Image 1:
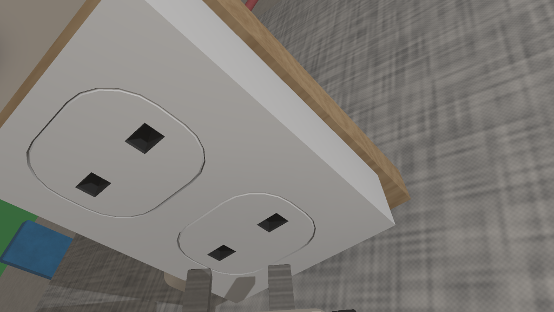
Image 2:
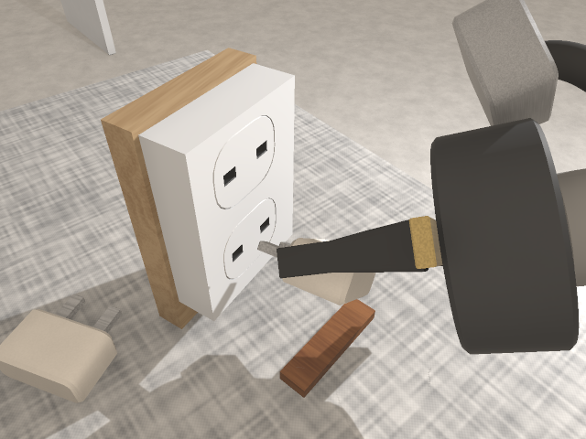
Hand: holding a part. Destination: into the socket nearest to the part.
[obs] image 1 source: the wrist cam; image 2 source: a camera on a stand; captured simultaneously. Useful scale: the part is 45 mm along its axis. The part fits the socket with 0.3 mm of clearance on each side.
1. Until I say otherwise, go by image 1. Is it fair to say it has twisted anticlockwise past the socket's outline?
No
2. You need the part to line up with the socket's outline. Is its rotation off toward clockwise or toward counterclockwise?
It's off toward clockwise.
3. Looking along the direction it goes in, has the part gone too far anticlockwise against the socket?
No
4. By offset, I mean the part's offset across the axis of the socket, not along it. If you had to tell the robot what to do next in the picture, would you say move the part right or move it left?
I'd say move it right.
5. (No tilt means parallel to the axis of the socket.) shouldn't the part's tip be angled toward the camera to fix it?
yes
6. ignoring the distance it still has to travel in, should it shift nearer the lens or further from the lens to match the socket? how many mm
further from the lens, 1 mm
